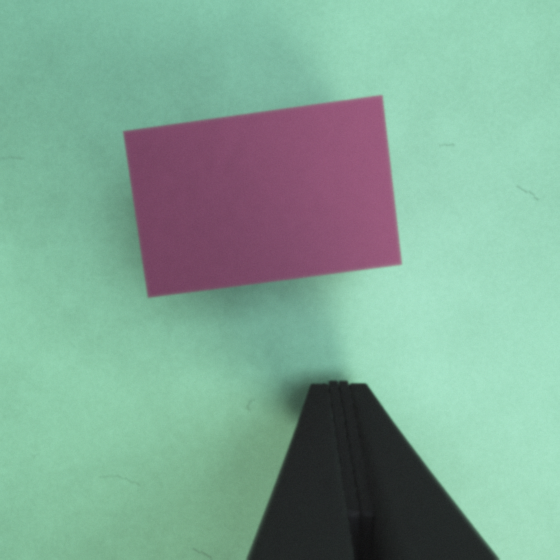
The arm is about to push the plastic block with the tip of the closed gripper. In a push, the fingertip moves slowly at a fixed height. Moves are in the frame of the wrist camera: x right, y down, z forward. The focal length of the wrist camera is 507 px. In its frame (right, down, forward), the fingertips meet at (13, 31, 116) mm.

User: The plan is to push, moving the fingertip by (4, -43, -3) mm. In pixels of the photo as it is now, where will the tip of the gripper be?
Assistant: (358, 225)

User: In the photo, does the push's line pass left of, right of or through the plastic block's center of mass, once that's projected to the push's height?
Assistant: Right of it

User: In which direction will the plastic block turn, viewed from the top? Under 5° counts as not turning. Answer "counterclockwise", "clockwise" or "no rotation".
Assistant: counterclockwise

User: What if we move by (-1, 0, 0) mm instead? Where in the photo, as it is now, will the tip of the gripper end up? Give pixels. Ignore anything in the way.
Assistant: (333, 413)
